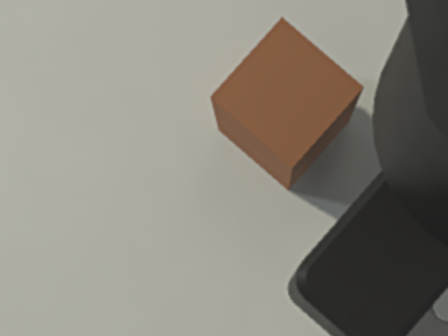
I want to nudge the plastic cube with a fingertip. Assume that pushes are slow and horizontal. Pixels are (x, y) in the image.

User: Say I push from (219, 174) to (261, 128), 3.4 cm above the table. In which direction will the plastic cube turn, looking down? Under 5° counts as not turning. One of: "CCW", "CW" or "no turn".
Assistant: no turn
